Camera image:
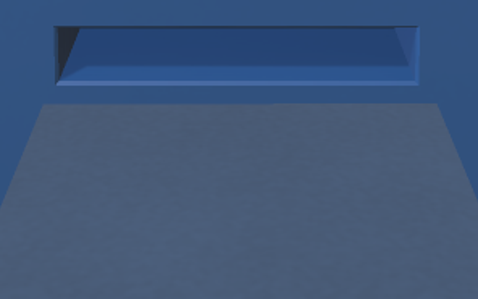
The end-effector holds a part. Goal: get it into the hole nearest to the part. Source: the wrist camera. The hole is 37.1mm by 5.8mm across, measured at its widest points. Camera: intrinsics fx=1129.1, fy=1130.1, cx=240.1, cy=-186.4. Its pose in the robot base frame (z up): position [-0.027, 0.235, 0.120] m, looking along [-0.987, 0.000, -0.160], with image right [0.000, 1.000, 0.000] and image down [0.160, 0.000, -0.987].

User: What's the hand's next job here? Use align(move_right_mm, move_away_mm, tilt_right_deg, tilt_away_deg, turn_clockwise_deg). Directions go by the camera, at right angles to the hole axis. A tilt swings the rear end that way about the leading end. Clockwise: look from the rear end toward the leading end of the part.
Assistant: align(-0.3, -0.2, 0, 0, 0)

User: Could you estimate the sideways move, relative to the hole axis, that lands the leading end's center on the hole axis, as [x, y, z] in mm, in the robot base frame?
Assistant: [0.0, -0.3, 0.2]

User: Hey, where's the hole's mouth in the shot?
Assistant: (236, 55)

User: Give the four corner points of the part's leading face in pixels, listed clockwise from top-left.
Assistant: (43, 103), (436, 102), (435, 143), (44, 143)

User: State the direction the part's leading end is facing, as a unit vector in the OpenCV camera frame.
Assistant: [0.00, -0.16, 0.99]

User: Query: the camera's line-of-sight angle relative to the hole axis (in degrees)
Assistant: 21.2°

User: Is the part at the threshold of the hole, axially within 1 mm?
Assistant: no

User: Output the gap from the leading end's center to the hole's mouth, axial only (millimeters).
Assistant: 16 mm

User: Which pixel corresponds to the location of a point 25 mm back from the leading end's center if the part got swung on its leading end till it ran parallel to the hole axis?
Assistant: (240, 281)

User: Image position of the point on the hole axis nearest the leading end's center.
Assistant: (236, 121)

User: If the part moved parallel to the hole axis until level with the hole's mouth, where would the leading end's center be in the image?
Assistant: (240, 57)

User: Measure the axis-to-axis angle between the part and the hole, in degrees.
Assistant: 0.1°
